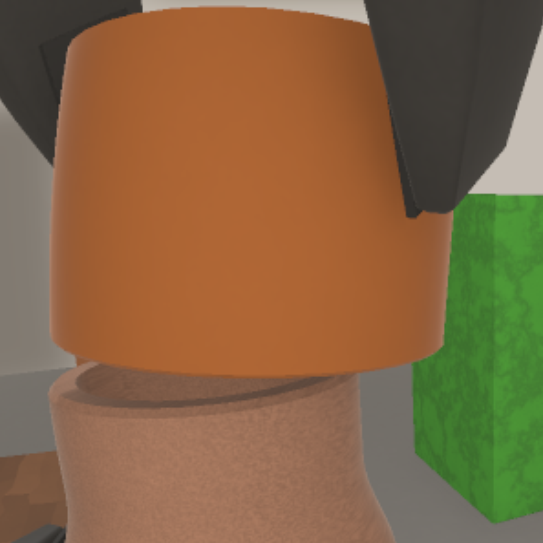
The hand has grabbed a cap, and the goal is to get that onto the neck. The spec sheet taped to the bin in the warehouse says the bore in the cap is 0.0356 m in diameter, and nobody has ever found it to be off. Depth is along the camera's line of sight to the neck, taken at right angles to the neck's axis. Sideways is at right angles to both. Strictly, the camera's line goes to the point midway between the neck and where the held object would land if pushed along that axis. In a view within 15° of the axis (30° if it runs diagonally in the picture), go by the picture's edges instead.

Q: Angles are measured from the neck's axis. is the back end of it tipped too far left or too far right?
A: right
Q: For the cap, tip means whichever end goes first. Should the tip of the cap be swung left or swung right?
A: It should be swung right.
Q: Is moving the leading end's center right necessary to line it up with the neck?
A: no
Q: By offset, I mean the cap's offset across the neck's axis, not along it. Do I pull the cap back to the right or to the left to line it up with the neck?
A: left
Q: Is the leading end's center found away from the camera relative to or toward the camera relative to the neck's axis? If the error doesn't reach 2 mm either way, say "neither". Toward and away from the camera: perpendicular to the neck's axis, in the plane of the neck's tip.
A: toward
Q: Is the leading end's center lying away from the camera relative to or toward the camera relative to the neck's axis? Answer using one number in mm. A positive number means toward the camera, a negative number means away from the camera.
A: 6
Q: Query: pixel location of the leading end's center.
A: (246, 330)
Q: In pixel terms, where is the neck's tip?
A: (202, 366)
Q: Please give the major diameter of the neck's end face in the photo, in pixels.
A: 298 px
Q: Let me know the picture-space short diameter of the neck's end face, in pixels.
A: 63 px
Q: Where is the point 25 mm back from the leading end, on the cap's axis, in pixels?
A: (265, 72)
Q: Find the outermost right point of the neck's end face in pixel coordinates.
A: (348, 354)
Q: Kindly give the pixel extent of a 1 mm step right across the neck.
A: 9.1
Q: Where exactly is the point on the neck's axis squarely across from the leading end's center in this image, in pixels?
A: (198, 326)
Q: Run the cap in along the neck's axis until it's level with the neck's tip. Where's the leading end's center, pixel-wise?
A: (250, 373)
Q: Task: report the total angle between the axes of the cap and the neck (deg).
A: 5°
